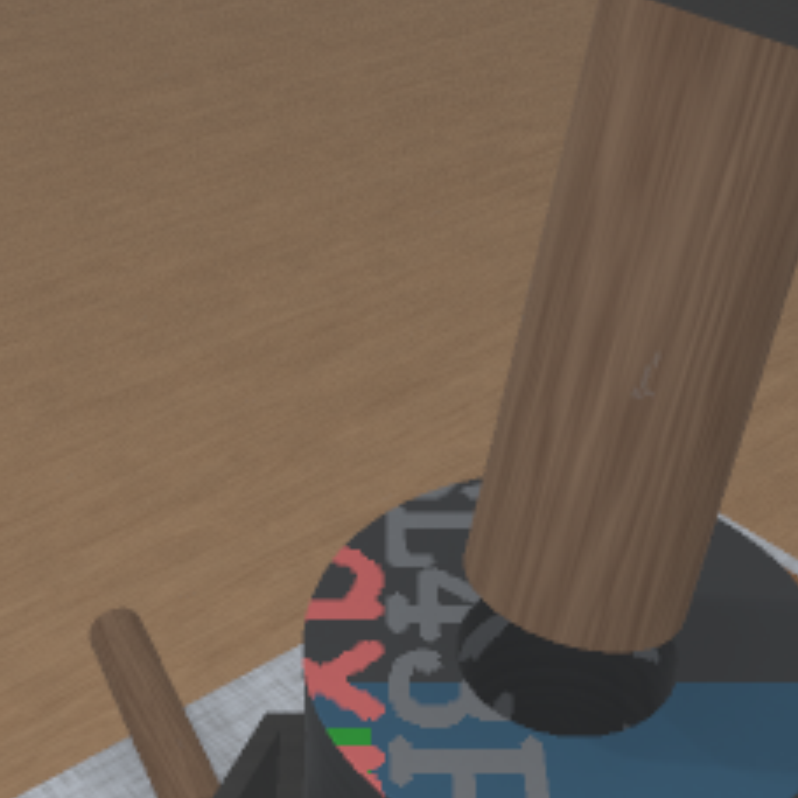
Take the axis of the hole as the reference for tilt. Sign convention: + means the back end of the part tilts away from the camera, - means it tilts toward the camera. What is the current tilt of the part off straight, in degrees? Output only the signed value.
+12
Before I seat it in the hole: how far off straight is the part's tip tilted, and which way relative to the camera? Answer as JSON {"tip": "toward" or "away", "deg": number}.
{"tip": "toward", "deg": 12}
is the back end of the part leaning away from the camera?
yes
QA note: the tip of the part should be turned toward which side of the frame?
Right
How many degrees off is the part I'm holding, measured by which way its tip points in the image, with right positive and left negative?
-8°
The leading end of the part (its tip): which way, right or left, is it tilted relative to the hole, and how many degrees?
Left, 8°
